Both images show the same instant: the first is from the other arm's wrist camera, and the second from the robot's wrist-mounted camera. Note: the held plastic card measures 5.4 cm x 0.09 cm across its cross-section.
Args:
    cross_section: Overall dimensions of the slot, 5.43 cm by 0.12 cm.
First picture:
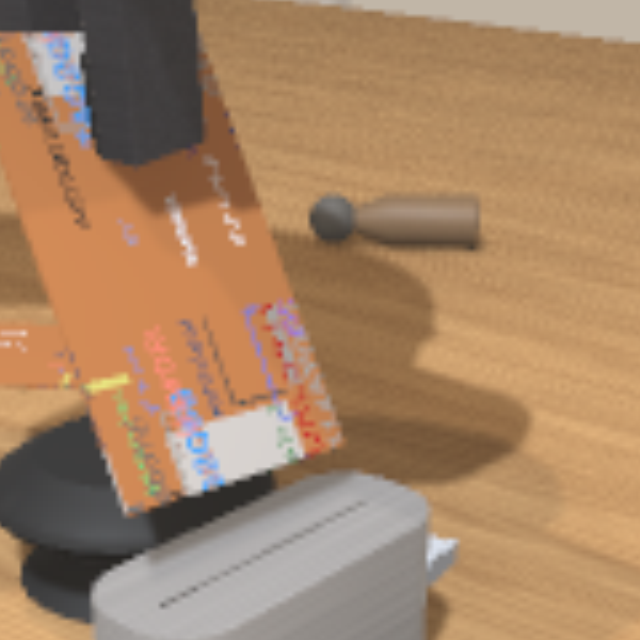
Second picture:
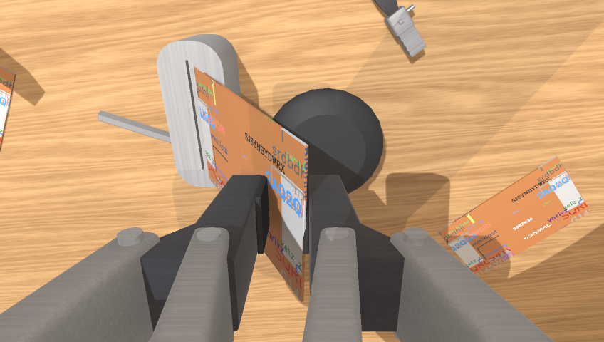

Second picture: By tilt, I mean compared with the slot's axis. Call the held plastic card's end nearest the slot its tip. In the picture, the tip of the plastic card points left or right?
left
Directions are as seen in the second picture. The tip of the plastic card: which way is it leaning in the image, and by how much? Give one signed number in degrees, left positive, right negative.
32°
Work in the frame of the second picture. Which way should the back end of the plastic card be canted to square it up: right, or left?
It should be canted left.
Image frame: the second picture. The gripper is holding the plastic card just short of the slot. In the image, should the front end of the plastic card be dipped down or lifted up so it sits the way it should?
down
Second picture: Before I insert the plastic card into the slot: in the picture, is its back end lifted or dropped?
Dropped
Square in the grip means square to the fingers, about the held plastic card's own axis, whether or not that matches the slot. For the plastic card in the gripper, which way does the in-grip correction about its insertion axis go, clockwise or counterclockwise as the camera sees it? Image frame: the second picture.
counterclockwise
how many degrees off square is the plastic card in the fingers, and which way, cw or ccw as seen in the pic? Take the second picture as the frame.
2° cw
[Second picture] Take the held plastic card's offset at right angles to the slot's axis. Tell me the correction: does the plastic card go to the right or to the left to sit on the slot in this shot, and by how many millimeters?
To the left, 6.8 millimeters
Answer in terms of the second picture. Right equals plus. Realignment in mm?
-6.8 mm
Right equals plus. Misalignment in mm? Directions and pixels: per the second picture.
6.8 mm
